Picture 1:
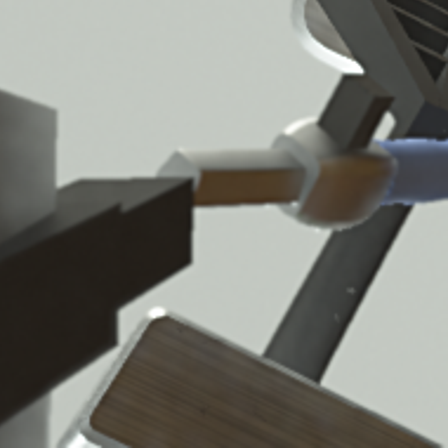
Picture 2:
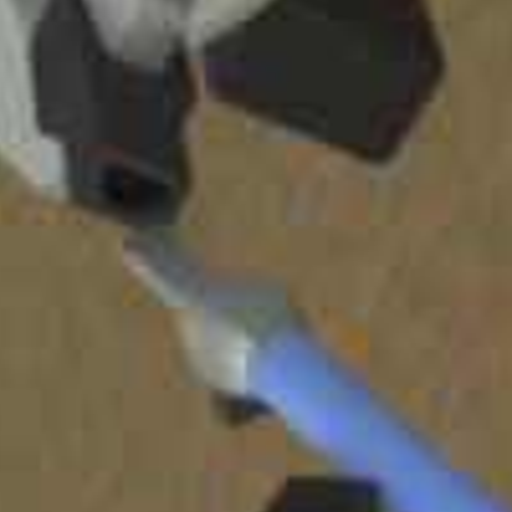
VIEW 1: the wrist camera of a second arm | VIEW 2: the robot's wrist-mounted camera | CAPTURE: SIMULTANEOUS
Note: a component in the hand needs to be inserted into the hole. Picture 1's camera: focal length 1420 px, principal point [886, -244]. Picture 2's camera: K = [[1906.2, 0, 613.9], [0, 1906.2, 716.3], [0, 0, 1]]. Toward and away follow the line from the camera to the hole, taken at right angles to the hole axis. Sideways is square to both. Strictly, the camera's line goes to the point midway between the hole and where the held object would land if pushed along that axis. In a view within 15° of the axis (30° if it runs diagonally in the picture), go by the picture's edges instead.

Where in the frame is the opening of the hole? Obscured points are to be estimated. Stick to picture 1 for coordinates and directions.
[136, 221]
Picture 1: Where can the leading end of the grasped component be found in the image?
[180, 176]
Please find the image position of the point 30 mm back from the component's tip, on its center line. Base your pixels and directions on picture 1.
[428, 171]
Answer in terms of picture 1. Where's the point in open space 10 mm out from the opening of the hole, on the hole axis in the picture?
[195, 190]
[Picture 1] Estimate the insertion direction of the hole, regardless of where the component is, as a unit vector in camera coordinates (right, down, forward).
[0.02, -0.06, -1.00]
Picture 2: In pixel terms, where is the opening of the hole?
[132, 193]
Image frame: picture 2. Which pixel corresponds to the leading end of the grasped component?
[141, 244]
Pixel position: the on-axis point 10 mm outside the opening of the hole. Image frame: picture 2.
[143, 253]
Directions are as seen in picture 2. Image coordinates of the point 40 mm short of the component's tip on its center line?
[410, 478]
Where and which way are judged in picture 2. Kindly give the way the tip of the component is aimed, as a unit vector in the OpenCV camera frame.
[-0.67, -0.59, 0.45]
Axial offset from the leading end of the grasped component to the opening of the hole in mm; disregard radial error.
3.7 mm
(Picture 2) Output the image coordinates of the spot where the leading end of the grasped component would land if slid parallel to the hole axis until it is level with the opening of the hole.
[137, 223]
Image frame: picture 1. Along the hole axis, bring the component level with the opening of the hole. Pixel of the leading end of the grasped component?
[157, 186]
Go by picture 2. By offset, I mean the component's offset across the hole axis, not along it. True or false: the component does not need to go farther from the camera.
True
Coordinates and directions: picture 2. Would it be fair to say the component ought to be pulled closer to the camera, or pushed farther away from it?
pulled
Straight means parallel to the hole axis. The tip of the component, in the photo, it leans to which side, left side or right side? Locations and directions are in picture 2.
left
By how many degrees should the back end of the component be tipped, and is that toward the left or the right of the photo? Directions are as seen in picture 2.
27°, toward the left.
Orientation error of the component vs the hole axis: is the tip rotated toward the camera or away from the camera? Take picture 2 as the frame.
Toward
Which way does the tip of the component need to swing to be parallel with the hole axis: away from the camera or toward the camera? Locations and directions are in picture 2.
Away
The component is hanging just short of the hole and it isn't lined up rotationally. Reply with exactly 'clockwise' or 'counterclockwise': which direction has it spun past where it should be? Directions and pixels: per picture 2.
counterclockwise
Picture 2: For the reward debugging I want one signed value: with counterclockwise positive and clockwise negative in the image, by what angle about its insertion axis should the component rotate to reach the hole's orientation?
-29°
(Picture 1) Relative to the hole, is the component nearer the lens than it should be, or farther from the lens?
Nearer
